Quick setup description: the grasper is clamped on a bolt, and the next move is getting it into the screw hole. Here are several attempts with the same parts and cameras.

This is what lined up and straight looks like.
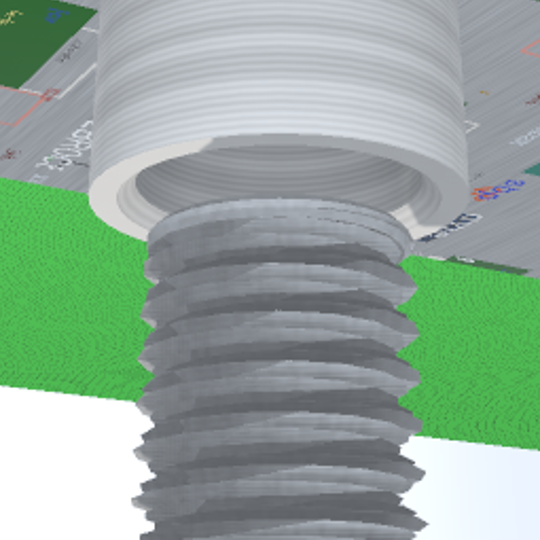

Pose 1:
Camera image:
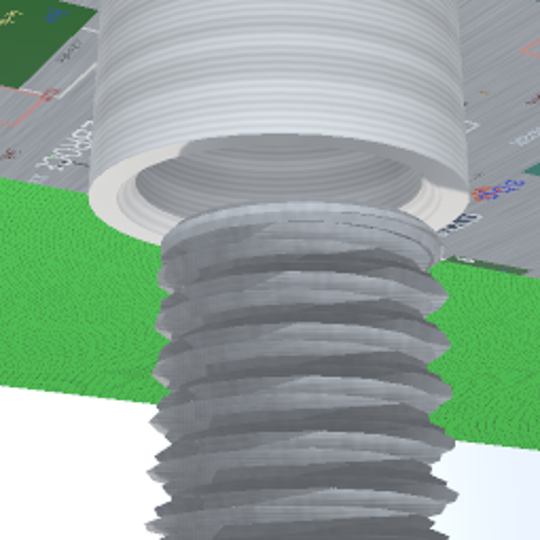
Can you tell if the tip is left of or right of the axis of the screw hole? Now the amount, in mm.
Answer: right, 1.5 mm
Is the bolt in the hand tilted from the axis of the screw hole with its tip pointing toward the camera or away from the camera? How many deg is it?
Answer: 0 deg

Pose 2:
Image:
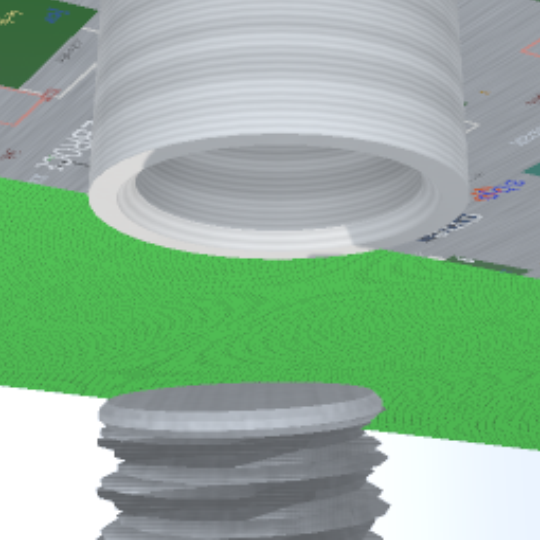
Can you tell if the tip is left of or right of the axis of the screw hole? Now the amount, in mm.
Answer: left, 2.6 mm
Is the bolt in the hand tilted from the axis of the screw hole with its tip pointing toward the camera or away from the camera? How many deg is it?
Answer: toward, 18 deg

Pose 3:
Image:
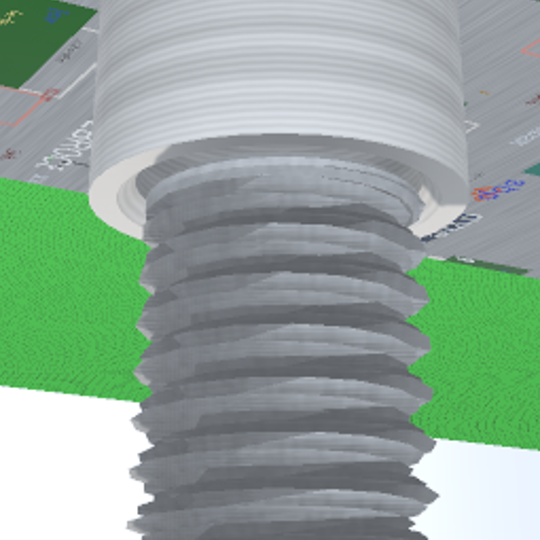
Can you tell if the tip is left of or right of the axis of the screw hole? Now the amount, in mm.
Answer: right, 0.3 mm
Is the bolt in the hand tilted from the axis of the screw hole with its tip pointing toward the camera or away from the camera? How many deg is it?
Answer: 0 deg

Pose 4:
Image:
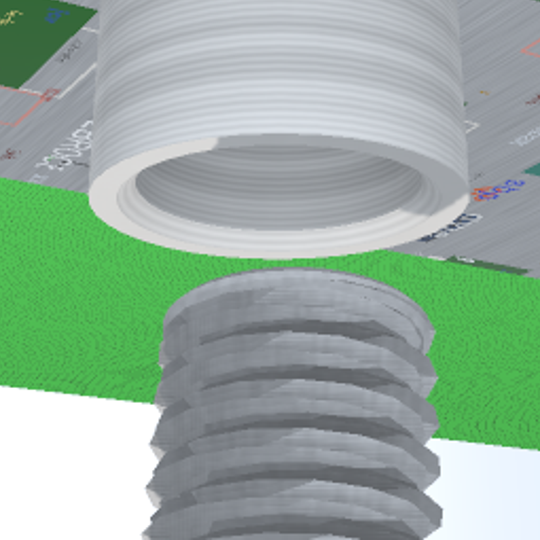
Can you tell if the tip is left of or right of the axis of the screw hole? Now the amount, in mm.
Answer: right, 1.3 mm
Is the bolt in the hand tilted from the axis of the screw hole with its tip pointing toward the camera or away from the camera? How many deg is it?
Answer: away, 10 deg
